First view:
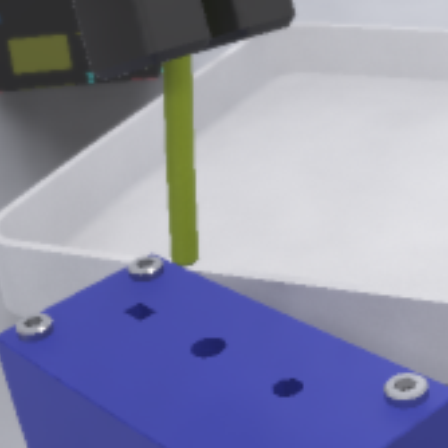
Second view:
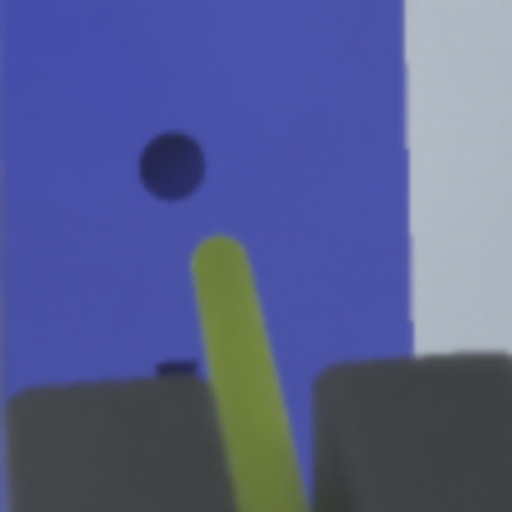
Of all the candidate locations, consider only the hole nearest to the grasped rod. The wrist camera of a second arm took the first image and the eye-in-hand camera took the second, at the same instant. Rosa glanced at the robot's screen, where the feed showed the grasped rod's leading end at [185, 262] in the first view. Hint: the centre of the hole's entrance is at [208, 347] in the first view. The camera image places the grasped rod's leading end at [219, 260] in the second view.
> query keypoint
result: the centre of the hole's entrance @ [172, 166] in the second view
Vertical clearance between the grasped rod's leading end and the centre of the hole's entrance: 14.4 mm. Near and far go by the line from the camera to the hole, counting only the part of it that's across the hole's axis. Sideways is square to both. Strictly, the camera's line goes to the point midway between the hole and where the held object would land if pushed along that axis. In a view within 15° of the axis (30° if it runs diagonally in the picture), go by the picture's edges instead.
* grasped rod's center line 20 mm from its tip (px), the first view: [179, 131]
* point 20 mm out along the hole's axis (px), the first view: [186, 231]
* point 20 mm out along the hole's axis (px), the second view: [234, 276]
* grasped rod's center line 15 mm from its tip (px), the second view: [241, 368]
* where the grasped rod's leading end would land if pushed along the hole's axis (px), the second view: [176, 182]
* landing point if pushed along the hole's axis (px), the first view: [201, 345]
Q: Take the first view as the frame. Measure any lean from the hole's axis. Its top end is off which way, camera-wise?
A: Away from the camera.
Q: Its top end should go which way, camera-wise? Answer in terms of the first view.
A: Toward the camera.
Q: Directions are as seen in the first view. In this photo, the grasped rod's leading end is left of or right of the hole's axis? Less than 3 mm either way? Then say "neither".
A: neither
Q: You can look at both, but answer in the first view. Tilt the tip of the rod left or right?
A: Right
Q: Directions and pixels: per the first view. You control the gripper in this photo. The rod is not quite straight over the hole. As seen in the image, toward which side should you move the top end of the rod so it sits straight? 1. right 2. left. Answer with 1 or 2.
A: 2
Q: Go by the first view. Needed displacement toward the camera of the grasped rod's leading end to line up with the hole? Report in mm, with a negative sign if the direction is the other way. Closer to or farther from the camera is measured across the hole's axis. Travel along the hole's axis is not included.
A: 1.0
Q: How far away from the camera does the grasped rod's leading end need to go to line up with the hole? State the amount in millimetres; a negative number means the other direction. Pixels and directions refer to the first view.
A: -1.0
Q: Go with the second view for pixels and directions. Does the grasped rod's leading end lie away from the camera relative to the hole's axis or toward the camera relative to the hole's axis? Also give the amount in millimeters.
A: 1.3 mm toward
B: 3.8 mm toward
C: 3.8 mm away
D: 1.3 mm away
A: D
